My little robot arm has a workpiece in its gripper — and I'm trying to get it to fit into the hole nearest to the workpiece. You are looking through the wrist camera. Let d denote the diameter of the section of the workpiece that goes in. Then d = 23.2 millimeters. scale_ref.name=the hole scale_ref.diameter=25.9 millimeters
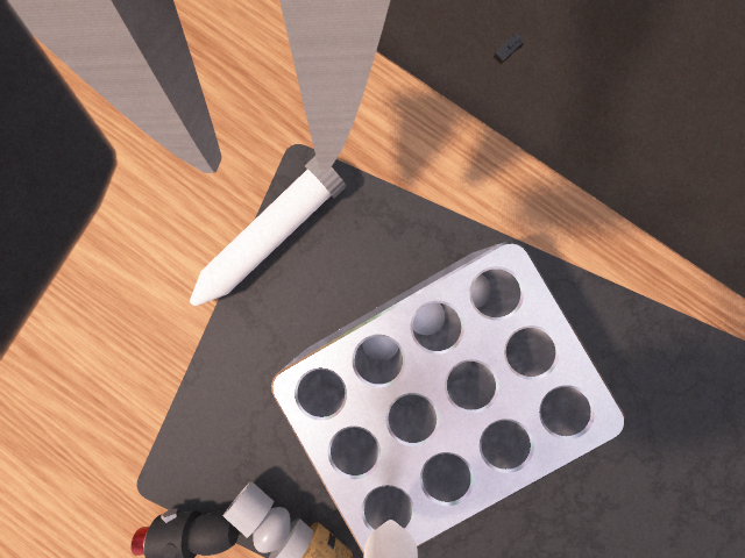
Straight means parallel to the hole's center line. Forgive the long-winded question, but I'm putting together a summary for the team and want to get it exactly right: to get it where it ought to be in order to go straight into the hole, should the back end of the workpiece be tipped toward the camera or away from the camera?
Away
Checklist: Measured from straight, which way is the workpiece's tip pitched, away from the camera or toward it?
The tip is pitched 5° away from the camera.
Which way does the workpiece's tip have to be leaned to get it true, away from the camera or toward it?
Toward
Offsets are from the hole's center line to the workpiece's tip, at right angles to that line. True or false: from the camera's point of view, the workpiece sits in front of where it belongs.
True
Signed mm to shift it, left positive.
1.3 mm
